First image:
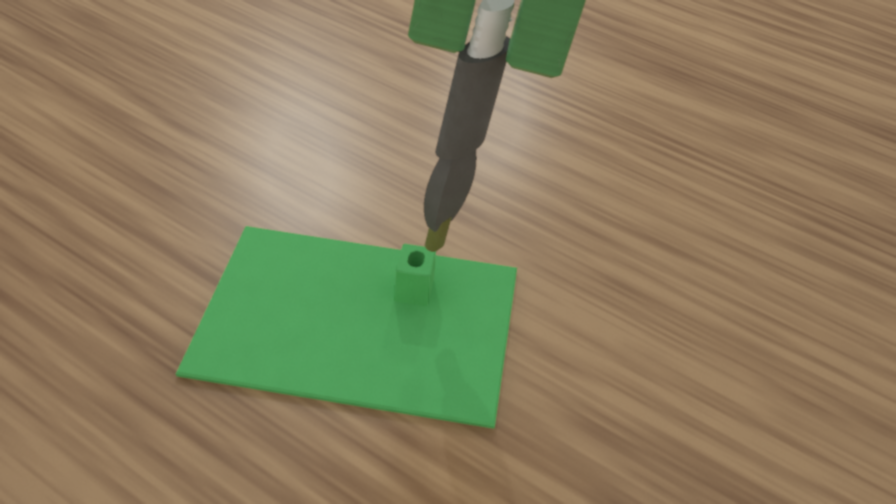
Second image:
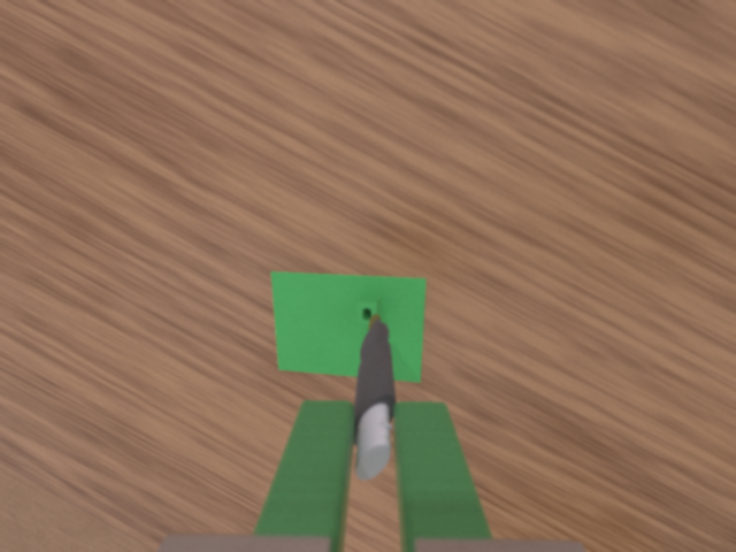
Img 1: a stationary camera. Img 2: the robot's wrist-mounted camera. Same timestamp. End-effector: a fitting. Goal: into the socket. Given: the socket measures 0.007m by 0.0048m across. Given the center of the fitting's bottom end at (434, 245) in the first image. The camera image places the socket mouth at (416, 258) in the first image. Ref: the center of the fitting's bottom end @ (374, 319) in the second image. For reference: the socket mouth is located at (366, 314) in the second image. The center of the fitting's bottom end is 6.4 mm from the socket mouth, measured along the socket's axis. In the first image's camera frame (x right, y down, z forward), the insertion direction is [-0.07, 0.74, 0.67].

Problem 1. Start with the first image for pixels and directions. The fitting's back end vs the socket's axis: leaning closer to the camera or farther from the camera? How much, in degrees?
1 degree closer

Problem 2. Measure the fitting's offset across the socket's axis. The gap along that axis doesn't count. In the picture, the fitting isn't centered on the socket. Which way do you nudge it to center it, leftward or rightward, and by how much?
Leftward, 4.9 mm

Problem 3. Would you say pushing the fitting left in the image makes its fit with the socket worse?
No

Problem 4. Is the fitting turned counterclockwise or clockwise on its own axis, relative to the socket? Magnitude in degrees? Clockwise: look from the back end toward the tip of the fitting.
32 degrees clockwise

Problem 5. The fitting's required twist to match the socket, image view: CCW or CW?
CCW

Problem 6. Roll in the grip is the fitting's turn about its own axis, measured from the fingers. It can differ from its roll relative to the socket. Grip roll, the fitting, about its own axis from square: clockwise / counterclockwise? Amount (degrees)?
32 degrees clockwise

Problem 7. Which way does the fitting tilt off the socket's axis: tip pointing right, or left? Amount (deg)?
7 degrees left

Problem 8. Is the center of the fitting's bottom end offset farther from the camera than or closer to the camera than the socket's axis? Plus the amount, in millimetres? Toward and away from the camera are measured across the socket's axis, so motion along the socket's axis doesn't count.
0.5 mm closer
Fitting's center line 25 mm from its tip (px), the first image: (451, 179)
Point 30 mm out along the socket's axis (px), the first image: (421, 178)
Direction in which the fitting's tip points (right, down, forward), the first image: [-0.19, 0.70, 0.68]
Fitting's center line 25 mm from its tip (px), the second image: (374, 344)
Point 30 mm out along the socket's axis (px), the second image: (355, 341)
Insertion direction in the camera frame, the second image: [0.14, -0.24, 0.96]
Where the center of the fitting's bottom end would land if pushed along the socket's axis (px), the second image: (376, 315)
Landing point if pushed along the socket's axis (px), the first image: (433, 261)

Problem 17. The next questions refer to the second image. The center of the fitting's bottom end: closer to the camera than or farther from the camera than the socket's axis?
Closer

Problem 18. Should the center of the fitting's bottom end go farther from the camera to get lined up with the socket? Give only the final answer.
Yes
